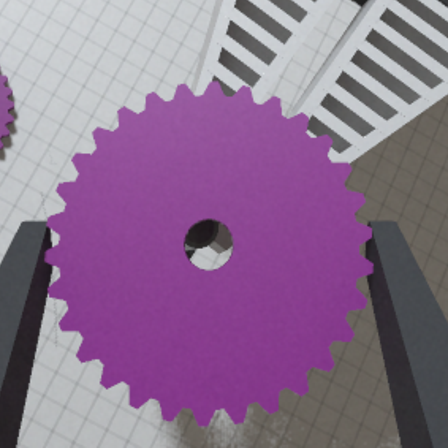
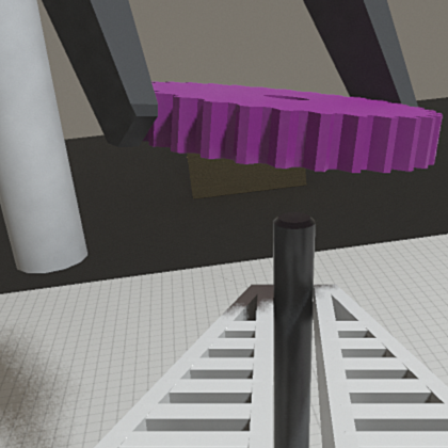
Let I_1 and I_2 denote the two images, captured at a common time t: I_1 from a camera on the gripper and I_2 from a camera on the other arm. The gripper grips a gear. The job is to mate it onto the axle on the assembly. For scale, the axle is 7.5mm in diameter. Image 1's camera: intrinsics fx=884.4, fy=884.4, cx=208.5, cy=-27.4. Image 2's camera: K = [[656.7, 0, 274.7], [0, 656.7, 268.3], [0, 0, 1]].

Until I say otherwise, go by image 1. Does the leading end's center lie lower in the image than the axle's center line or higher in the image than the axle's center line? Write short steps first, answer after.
Leading end at (208,244), axle at (198,226)
Gap along the axis ≈ 12.7 mm
Pushed straight on, it lands at (199,246)
Its miss has a component of 19.5 px down in the image
Scale that way ≈ 5.77 px/mm
Offset = 19.5 / 5.77 = 3.4 mm
=> lower
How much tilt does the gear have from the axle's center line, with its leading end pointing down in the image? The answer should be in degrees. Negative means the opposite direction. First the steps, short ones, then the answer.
Leading end at (208,244)
10 mm back along its center line: (208,244)
If it were straight, that would be at (217,243)
The difference has a component of 1.1 px down in the image
At about 6.71 px/mm, that's 1.1 / 6.71 = 0.2 mm
Its rear end leans asin(0.2 / 10) = 1° that way, so its leading end points up in the image
=> -1
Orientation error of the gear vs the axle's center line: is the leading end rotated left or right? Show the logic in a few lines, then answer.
Leading end at (208,244)
10 mm back along its center line: (208,244)
If it were straight, that would be at (217,243)
The difference has a component of 8.1 px left
At about 6.36 px/mm, that's 8.1 / 6.36 = 1.3 mm
Its rear end leans asin(1.3 / 10) = 7° that way, so its leading end points right
=> right
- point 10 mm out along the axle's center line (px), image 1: (205,224)
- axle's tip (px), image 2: (294,217)
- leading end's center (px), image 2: (282,143)
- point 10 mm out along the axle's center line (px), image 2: (295,162)
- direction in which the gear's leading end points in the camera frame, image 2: [-0.09, 0.95, 0.31]
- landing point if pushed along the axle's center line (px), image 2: (282,212)
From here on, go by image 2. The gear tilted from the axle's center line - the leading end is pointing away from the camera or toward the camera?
toward
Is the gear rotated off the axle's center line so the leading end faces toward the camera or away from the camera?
toward
